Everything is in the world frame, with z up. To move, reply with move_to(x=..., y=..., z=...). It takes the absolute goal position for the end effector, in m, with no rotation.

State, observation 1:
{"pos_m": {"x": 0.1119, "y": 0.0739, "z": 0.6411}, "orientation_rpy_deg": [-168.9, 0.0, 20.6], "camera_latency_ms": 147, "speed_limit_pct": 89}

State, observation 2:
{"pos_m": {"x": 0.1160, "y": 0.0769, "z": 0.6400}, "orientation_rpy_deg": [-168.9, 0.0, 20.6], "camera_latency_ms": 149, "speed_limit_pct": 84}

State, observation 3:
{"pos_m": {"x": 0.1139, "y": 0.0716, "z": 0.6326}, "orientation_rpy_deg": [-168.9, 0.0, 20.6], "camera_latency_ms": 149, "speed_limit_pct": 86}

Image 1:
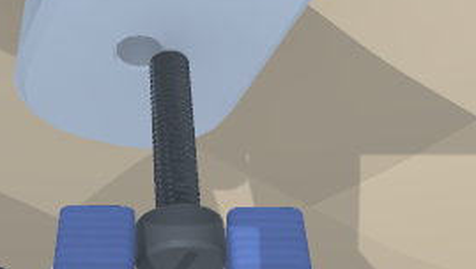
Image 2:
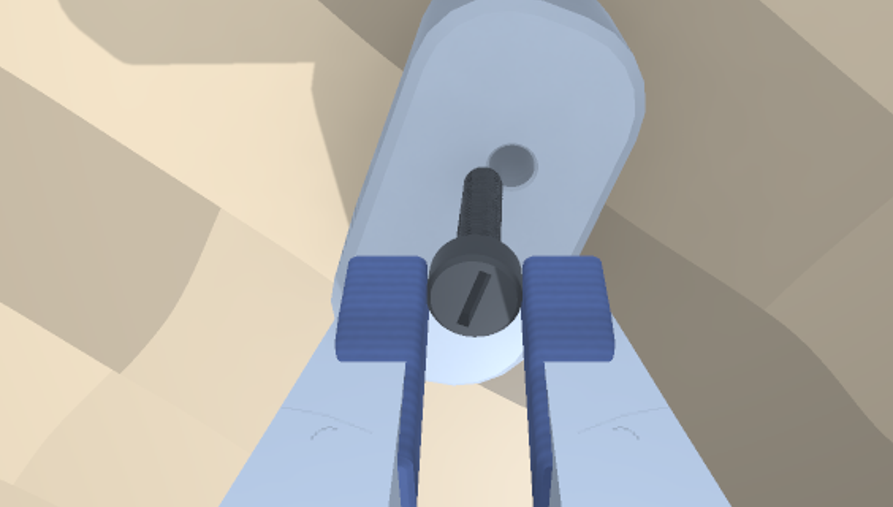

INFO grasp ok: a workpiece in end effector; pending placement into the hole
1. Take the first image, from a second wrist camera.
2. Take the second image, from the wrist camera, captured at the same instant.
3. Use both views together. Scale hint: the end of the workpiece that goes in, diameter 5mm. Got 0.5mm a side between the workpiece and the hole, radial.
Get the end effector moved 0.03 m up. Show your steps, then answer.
Now at {"x": 0.1139, "y": 0.0716, "z": 0.6326}
Move by {"x": 0.0000, "y": 0.0000, "z": 0.0300}
x: 0.1139 + 0.0000 = 0.1139
y: 0.0716 + 0.0000 = 0.0716
z: 0.6326 + 0.0300 = 0.6626
So: move_to(x=0.1139, y=0.0716, z=0.6626)
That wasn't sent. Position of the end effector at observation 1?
{"x": 0.1119, "y": 0.0739, "z": 0.6411}
